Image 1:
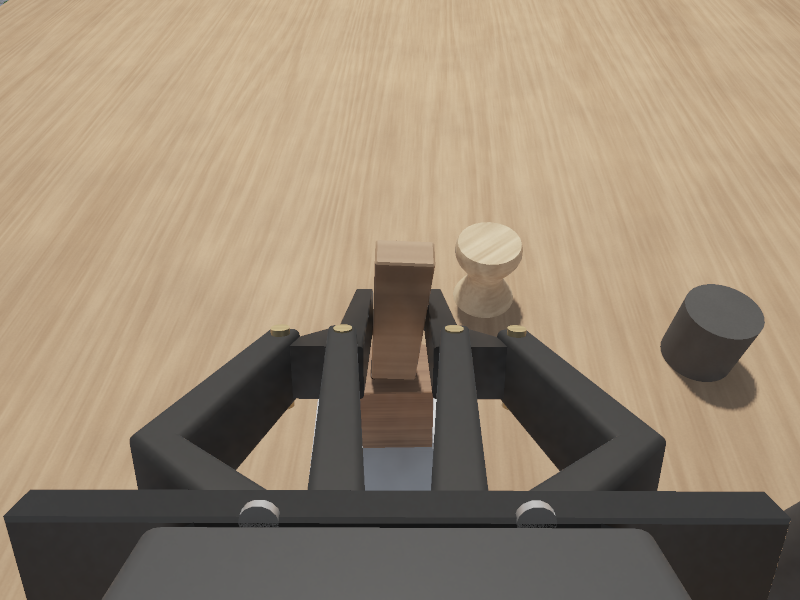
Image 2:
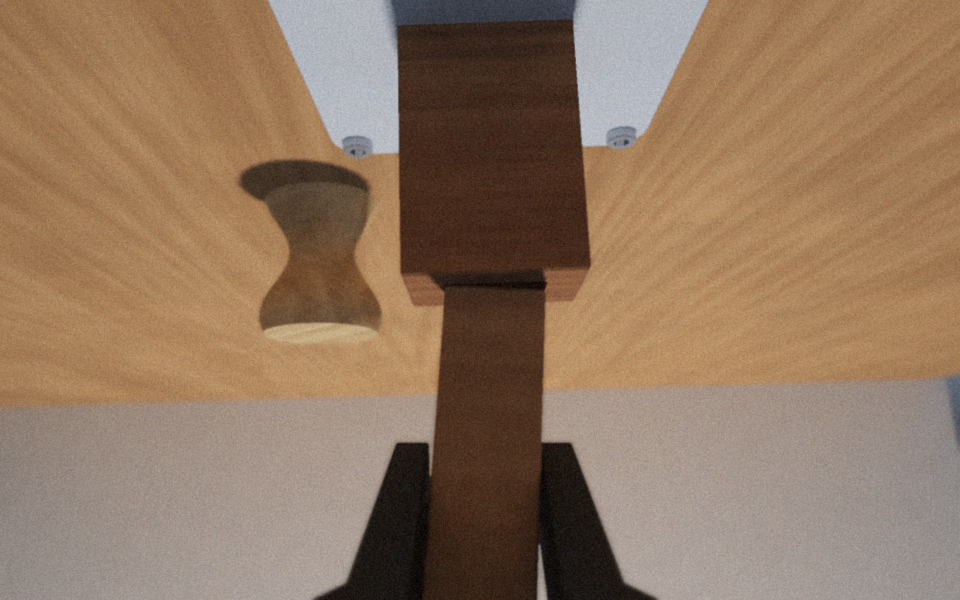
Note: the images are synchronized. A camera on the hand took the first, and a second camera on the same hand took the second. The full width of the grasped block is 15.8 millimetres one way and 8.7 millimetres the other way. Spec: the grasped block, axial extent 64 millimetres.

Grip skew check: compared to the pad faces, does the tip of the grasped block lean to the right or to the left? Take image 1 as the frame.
left

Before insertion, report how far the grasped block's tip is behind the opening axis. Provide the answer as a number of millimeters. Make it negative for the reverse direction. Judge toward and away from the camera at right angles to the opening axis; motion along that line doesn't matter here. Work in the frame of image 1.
-1.2

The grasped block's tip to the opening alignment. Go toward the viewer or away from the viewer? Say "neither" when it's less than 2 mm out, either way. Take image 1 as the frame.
neither

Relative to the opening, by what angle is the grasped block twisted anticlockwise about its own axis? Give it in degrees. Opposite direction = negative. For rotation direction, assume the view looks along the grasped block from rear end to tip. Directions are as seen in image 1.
0

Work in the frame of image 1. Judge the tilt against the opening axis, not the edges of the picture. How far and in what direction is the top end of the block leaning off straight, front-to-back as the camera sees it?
6° toward the camera

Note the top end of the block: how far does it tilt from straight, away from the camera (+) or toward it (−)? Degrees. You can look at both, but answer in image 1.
-6°

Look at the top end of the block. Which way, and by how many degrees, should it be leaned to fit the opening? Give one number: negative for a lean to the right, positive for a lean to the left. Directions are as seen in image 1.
+5°

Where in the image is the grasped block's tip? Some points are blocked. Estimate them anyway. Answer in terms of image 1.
[393, 368]

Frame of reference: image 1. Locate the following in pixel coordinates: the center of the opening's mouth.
[393, 367]

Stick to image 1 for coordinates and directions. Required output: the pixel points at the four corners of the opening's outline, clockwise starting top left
[371, 357], [415, 356], [416, 378], [370, 379]

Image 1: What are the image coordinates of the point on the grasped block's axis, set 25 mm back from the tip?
[397, 331]

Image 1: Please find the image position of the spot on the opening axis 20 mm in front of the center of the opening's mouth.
[391, 334]

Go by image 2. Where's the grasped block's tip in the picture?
[495, 295]

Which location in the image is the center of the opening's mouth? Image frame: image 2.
[494, 289]

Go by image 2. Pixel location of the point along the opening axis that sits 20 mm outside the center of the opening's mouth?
[500, 413]

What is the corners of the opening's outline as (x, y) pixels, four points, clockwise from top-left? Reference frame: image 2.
[442, 284], [548, 280], [543, 294], [445, 298]

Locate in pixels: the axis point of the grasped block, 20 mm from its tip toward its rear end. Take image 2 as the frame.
[488, 419]

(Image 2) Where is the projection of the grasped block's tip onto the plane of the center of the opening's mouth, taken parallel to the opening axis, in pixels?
[494, 288]

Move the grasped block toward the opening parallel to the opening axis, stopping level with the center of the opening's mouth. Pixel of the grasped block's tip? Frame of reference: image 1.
[393, 370]
